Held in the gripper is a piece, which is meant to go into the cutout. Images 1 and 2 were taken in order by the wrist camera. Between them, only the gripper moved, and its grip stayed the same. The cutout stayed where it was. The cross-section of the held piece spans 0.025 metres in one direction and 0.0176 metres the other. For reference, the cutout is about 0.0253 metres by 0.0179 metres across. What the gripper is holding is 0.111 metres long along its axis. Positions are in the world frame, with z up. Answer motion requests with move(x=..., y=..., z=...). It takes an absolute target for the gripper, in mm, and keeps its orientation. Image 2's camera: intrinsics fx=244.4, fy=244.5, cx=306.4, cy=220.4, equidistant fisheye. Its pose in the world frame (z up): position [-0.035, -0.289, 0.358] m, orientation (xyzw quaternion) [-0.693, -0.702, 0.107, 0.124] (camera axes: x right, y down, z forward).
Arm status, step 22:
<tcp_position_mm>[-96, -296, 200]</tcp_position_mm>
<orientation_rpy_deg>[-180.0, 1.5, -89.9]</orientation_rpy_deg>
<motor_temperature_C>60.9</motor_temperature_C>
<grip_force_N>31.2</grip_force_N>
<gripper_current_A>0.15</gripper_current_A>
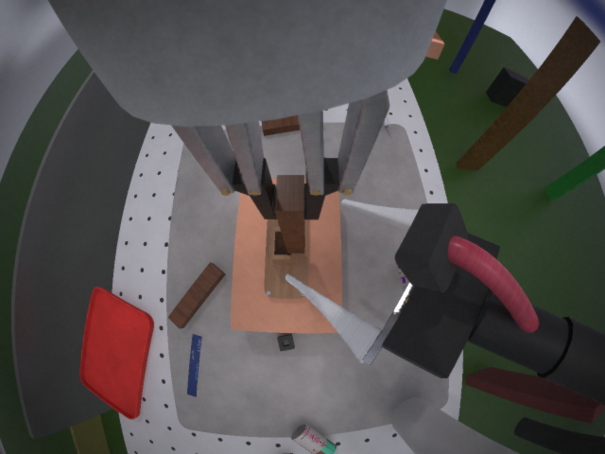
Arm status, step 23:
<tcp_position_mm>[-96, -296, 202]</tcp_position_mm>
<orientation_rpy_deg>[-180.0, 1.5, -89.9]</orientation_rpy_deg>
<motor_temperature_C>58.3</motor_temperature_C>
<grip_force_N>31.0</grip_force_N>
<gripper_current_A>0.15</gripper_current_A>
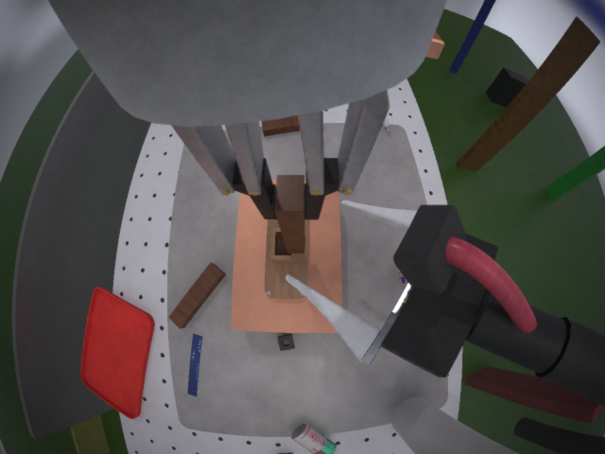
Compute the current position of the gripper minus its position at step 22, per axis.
[0, 0, 2]
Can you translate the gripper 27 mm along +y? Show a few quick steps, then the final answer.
Now at [-96, -296, 202]
Move by [0, 27, 0]
x: -96 + 0 = -96
y: -296 + 27 = -269
z: 202 + 0 = 202
Final answer: move(x=-96, y=-269, z=202)
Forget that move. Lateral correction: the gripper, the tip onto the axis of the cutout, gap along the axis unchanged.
move(x=-94, y=-310, z=202)
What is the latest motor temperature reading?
58.3 C
